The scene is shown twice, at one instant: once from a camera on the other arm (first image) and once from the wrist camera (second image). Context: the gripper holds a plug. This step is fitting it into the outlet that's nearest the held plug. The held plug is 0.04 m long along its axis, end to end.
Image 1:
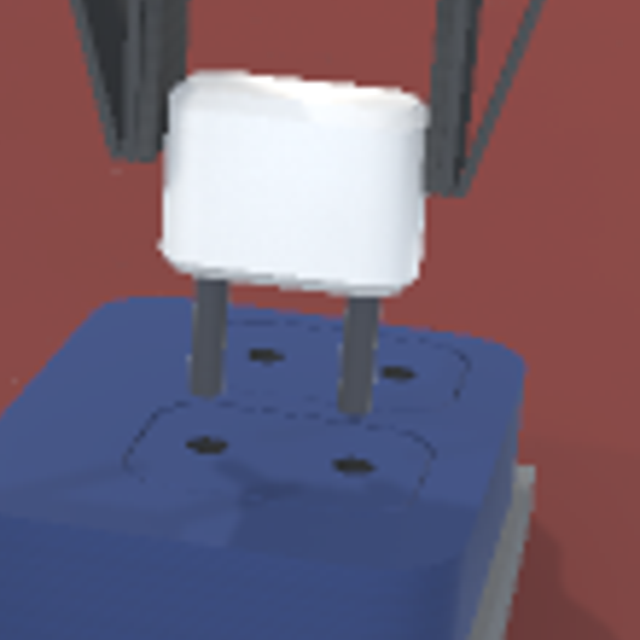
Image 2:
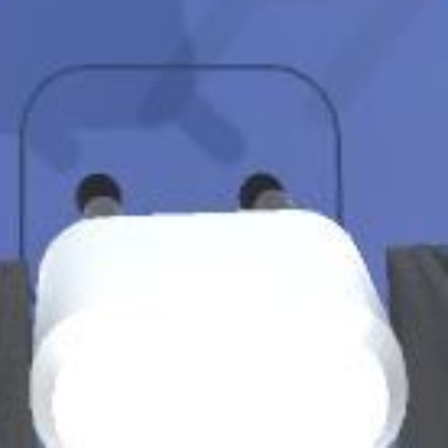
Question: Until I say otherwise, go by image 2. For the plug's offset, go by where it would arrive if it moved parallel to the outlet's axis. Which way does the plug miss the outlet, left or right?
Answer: right
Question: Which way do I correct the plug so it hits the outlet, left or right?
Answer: left
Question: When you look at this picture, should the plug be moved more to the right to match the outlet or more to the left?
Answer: left
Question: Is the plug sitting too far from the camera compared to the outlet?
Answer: No
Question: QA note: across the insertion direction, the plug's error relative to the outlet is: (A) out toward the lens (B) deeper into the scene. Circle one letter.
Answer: A
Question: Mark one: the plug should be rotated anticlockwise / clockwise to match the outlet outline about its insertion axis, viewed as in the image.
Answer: clockwise
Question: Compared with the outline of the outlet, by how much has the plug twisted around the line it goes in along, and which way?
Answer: Anticlockwise, 2°.
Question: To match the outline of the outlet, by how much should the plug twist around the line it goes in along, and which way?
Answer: Clockwise, 2°.
